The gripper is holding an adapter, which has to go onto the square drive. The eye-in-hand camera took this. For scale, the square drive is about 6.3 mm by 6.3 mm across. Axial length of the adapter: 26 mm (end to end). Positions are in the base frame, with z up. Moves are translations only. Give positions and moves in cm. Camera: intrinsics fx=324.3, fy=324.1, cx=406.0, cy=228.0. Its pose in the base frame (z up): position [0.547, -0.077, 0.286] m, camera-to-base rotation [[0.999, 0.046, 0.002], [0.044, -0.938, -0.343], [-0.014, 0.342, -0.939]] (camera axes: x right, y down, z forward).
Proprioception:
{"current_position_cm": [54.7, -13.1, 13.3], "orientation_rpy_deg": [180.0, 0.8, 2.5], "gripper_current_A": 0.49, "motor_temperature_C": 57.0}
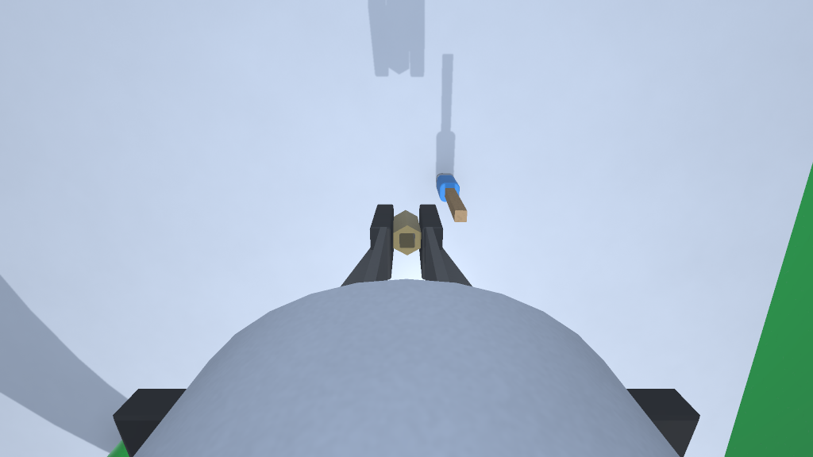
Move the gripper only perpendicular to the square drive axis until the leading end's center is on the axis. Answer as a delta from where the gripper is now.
[2.8, 0.4, 0.0]
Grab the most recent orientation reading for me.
[180.0, 0.8, 2.5]
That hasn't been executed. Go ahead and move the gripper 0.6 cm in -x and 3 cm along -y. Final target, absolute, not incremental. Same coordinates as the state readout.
[54.1, -16.1, 13.3]
